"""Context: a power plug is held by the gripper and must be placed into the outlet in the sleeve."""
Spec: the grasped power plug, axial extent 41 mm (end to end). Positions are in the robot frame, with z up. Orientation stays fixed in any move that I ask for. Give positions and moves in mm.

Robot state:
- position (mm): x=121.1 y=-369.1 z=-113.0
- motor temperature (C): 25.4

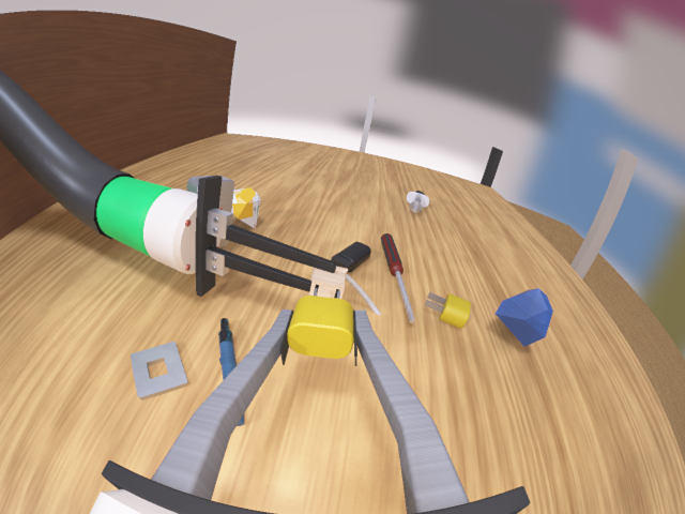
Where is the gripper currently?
x=121.1 y=-369.1 z=-113.0
